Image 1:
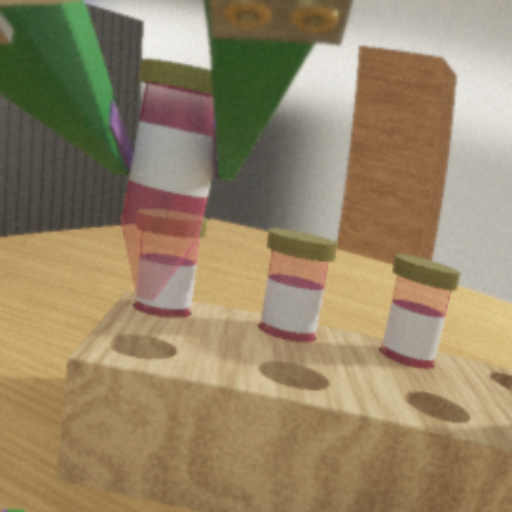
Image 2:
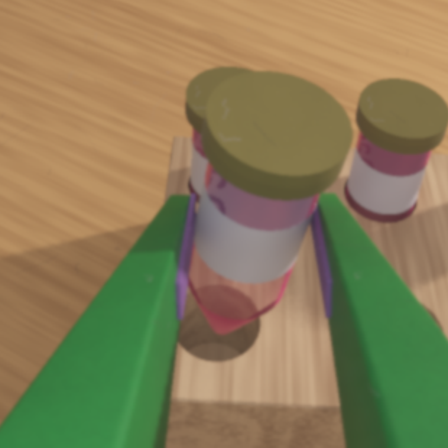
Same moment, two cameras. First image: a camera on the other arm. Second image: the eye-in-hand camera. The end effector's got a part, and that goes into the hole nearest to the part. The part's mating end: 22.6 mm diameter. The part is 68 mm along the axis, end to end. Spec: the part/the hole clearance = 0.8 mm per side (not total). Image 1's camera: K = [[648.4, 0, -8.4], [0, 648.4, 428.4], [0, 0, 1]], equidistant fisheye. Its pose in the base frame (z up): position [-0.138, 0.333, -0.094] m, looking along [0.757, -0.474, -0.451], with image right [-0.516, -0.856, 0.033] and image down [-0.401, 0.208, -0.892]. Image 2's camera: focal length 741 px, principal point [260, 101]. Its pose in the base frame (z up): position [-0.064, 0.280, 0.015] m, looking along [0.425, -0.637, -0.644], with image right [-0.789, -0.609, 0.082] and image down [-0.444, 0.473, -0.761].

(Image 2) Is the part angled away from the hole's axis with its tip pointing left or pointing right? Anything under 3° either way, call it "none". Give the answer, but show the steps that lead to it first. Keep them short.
Tip at [222, 323]
50 mm back along its center line: [261, 186]
If it were straight, that would be at [234, 180]
The difference has a component of 27.1 px right
At about 5.08 px/mm, that's 27.1 / 5.08 = 5.3 mm
Its tail end leans asin(5.3 / 50) = 6° that way, so its tip points left
Answer: Left
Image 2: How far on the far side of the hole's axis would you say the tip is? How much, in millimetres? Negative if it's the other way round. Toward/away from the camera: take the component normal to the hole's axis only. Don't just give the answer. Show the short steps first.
Image 2: tip at [222, 323], hole at [216, 321]
Image 1: tip at [145, 296], hole at [141, 346]
Let g be the gap along the axis, d the offset away from image 2's camera, and s the offset to the right in image 2
s ≈ 1.4 mm
In image 2 it looks -0.5 mm out along the axis: 0.55 g + 0.84 d - 0.01 s = -0.5
In image 1 it looks 14.7 mm out along the axis: 0.95 g + 0.31 d - 0.05 s = 14.7
Solving: g = 20.0 mm, d = -13.7 mm
Answer: -13.7
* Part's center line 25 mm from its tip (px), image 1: [162, 216]
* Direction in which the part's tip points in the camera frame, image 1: [-0.12, 0.86, 0.50]
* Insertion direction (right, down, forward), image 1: [-0.03, 0.89, 0.45]
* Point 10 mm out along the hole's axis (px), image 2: [218, 299]
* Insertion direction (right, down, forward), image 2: [-0.08, 0.76, 0.64]
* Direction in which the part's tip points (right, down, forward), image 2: [-0.19, 0.74, 0.65]
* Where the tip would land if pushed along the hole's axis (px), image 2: [218, 368]
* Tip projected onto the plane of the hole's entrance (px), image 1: [137, 359]
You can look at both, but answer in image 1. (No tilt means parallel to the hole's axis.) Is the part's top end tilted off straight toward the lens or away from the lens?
Toward the lens, 2 degrees.
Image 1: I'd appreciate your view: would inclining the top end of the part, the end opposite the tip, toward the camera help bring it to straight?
No
